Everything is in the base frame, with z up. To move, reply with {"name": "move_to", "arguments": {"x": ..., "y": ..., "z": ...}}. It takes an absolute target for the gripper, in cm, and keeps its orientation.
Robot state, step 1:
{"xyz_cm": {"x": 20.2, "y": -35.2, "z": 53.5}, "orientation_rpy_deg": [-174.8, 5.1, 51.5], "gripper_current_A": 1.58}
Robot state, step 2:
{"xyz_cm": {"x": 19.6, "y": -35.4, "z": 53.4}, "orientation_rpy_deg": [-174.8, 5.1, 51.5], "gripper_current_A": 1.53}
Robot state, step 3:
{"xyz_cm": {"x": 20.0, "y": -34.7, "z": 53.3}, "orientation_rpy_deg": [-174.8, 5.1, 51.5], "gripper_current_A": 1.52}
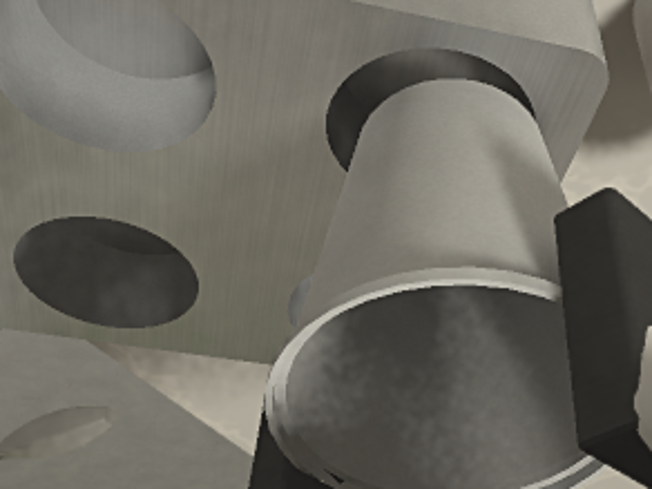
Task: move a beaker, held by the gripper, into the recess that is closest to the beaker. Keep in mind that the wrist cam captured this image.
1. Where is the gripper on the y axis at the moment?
-34.7
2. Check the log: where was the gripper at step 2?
{"x": 19.6, "y": -35.4, "z": 53.4}
